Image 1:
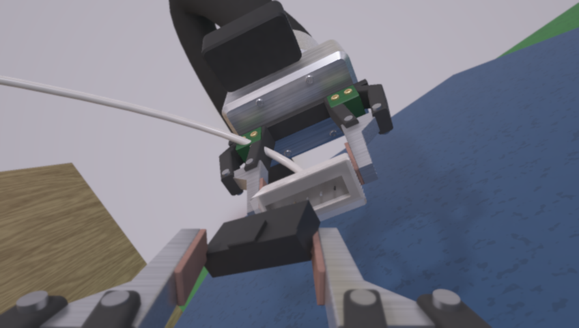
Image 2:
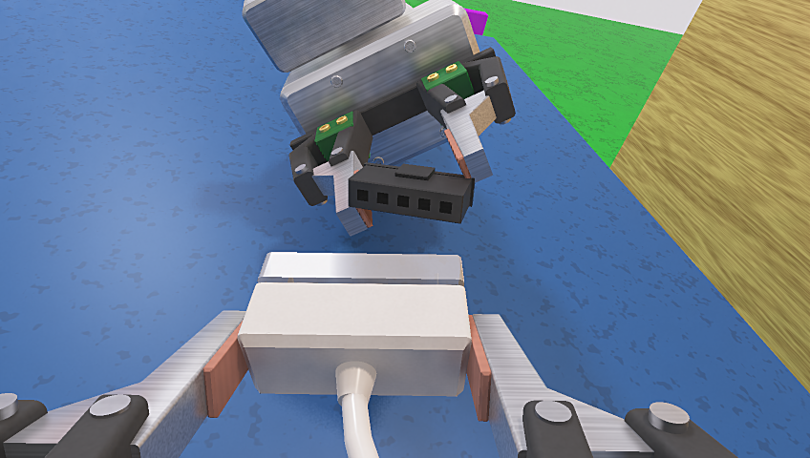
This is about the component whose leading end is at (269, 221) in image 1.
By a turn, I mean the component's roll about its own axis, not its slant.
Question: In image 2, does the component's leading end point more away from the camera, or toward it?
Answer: Toward
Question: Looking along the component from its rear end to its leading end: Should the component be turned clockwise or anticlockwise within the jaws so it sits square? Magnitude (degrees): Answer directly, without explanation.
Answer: 28 deg clockwise
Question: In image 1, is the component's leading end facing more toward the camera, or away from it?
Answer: Away
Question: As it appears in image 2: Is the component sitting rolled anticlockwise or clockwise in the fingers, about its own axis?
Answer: Clockwise
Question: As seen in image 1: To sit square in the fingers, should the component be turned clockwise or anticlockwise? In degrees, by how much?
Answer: 28 deg clockwise
